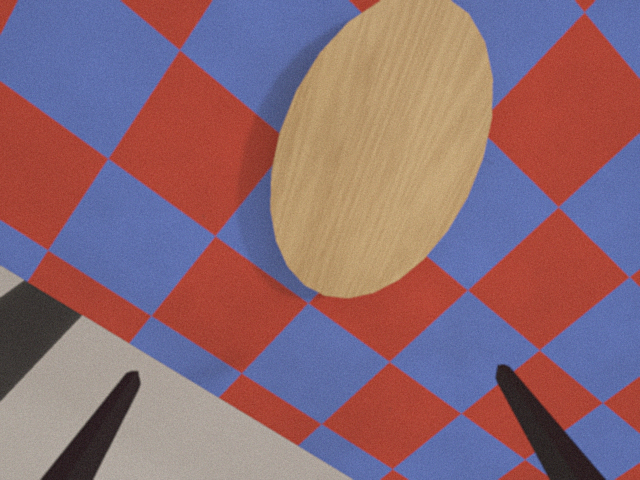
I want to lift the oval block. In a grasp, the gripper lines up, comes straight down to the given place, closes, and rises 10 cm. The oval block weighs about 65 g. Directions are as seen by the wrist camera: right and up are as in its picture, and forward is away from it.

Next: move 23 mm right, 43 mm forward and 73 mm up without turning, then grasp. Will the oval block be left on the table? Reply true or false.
false
